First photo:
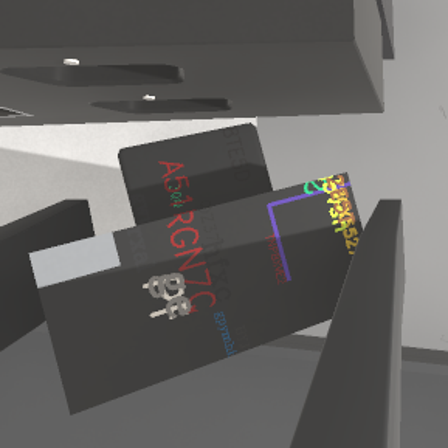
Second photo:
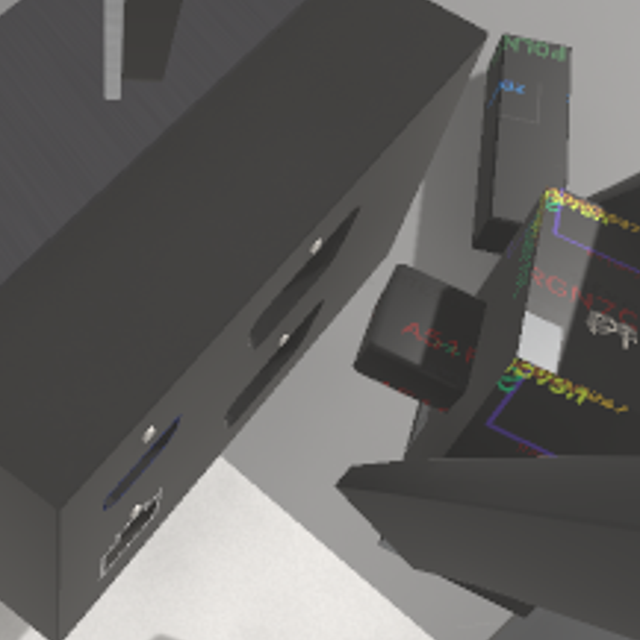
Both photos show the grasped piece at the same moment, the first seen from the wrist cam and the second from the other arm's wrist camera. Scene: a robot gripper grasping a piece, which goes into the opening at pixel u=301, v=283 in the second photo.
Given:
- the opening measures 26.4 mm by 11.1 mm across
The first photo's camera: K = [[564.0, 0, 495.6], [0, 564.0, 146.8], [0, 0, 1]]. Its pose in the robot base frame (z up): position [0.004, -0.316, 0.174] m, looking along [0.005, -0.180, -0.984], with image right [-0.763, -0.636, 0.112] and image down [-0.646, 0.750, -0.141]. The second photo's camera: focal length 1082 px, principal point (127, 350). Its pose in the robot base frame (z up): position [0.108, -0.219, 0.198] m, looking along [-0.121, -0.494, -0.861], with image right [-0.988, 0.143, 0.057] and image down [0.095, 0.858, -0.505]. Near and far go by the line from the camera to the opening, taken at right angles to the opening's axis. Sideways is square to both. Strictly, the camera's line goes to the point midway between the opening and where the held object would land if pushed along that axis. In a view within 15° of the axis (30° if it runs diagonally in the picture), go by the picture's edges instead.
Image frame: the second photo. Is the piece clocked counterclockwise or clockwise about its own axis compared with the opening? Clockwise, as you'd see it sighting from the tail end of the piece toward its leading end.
clockwise
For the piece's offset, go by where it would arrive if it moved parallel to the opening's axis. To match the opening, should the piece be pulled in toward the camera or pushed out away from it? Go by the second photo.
Pulled in
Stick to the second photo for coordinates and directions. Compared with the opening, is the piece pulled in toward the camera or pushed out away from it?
Pushed out
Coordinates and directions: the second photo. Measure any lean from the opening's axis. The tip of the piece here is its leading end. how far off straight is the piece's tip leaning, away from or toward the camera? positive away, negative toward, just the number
-11.2°
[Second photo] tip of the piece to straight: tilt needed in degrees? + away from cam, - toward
+11.2°
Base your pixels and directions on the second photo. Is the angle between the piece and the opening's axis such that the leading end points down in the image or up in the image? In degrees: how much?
7.9° down
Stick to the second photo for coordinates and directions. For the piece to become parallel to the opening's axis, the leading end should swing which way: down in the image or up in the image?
up
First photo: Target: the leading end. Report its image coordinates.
(189, 138)
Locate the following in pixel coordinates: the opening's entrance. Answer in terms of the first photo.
(104, 76)
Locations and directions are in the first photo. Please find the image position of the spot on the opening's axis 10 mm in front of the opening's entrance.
(102, 133)
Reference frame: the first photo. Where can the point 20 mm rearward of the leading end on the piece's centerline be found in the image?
(216, 238)
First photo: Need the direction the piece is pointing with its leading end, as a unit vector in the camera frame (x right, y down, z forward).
[-0.27, -0.96, 0.03]
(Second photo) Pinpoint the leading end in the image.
(373, 318)
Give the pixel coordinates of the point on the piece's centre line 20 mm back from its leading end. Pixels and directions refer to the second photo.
(496, 376)
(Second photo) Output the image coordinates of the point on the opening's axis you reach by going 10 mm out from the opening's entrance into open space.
(361, 322)
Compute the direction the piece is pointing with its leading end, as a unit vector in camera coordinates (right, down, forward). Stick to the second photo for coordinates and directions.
[-0.89, -0.44, 0.11]
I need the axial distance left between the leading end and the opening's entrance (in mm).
9
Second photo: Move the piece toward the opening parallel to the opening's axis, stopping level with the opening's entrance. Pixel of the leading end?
(321, 284)
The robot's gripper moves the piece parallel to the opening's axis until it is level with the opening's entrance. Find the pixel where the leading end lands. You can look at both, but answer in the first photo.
(190, 90)
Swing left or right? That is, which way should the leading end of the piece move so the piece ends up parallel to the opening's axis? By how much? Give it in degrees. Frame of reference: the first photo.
13.6° right
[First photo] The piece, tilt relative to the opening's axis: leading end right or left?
left
